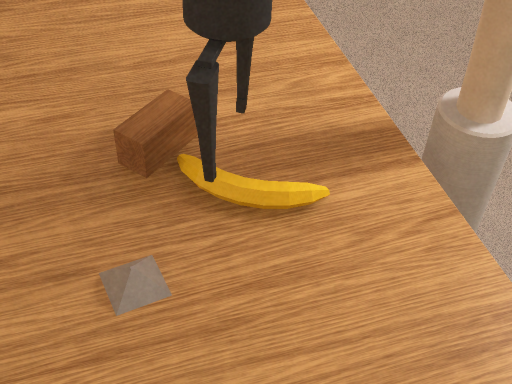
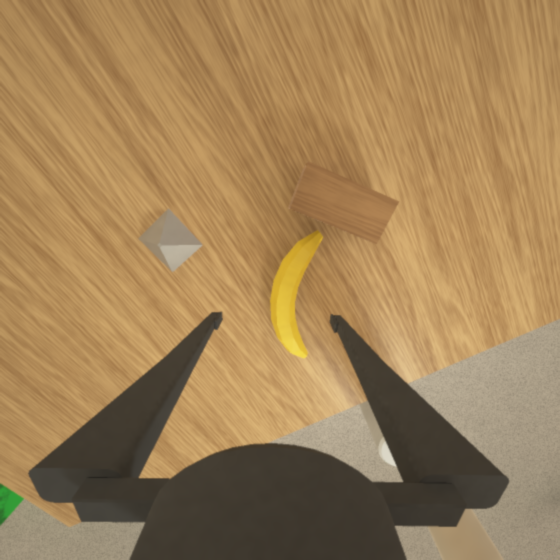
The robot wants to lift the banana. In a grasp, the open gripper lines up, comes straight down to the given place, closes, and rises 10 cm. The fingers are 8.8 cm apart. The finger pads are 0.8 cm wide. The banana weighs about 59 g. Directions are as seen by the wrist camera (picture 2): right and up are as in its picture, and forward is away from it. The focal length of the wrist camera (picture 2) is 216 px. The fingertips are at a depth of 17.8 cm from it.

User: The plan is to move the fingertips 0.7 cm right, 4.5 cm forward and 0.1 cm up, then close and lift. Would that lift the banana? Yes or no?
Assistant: No
